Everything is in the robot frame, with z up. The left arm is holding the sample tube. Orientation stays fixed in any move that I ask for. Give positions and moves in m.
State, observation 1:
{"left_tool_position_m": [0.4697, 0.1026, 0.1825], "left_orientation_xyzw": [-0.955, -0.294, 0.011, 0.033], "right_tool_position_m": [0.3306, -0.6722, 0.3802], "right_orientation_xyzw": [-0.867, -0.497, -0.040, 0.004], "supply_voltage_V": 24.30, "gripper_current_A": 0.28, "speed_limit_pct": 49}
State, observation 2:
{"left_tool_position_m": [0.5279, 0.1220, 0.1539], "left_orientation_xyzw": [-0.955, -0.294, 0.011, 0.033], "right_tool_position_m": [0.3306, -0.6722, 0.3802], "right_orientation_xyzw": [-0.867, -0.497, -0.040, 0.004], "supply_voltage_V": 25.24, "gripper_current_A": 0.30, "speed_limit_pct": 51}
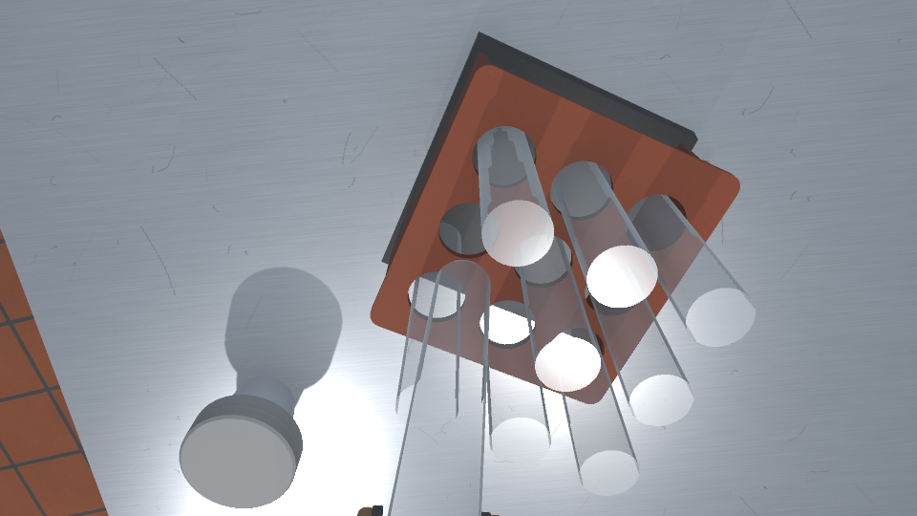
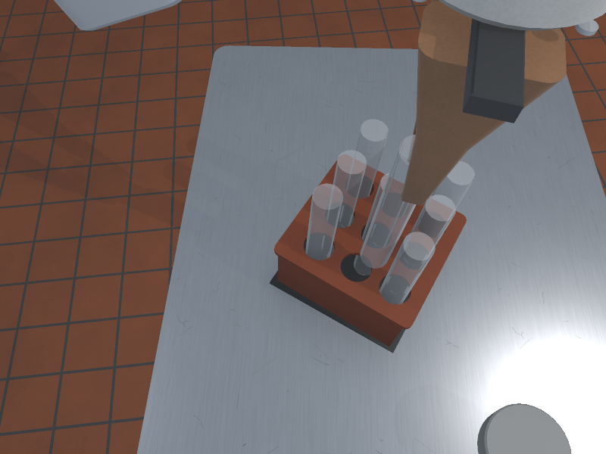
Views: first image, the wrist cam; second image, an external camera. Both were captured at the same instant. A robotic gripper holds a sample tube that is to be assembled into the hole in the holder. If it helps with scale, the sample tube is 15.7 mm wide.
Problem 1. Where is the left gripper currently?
[0.5279, 0.1220, 0.1539]
